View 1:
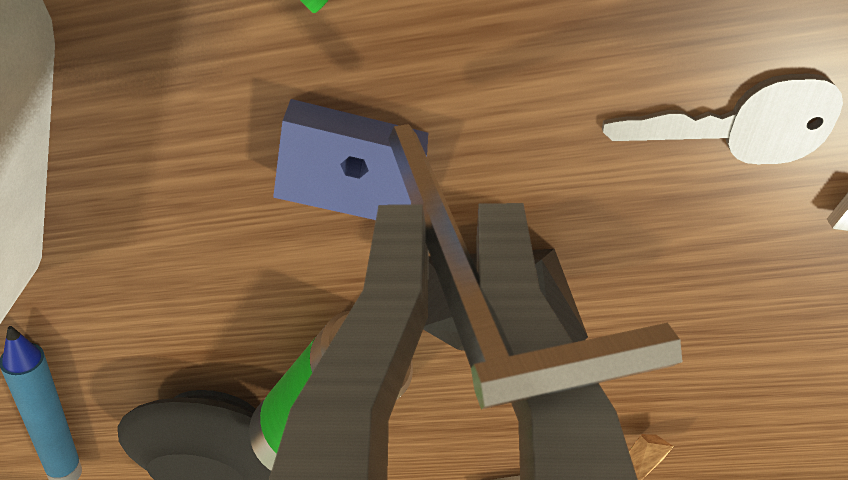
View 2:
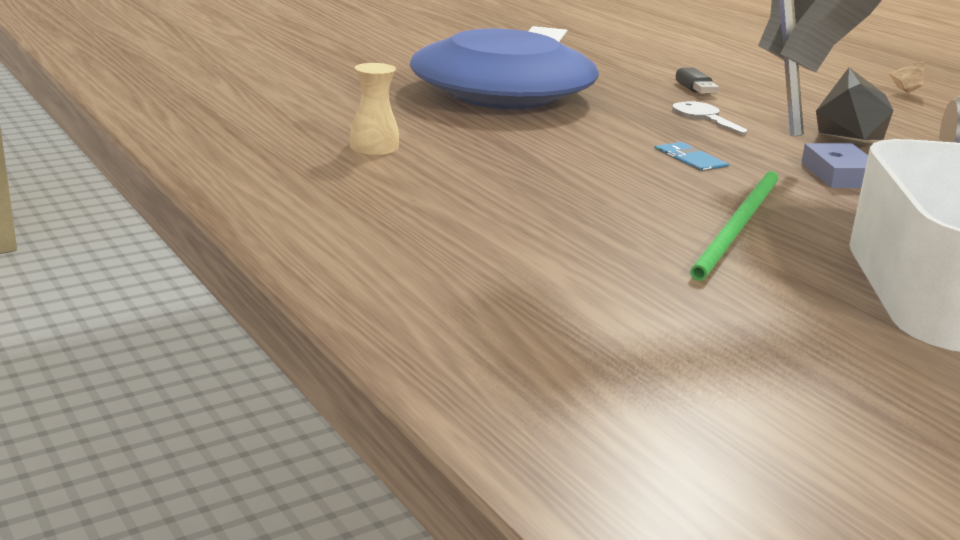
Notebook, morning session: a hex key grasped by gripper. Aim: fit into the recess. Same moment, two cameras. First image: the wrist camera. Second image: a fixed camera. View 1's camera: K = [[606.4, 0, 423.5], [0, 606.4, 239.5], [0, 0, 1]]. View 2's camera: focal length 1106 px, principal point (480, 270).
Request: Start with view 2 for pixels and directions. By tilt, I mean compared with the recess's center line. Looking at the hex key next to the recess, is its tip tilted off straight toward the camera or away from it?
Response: Its tip is tilted off toward the camera.

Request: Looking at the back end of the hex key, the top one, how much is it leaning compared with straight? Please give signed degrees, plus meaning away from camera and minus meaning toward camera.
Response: +7°

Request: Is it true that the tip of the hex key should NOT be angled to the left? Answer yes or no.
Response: no

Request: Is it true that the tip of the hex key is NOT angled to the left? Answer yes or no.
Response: yes

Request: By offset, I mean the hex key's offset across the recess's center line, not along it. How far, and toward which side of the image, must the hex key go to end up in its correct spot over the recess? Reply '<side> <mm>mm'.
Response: right 20.7mm
